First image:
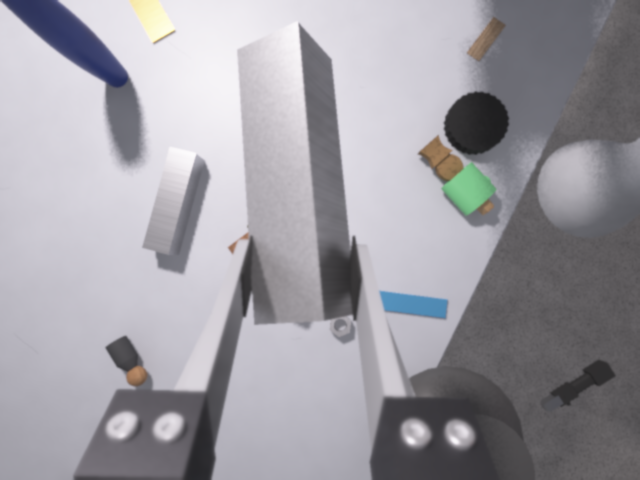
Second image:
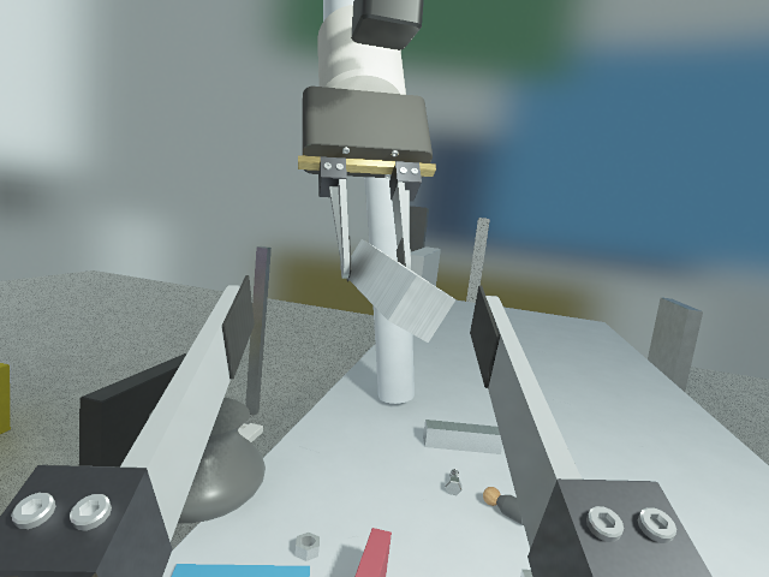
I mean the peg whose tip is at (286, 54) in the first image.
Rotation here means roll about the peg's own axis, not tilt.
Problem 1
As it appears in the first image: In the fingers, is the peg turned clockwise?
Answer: no
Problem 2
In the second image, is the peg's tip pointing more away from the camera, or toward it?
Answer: toward
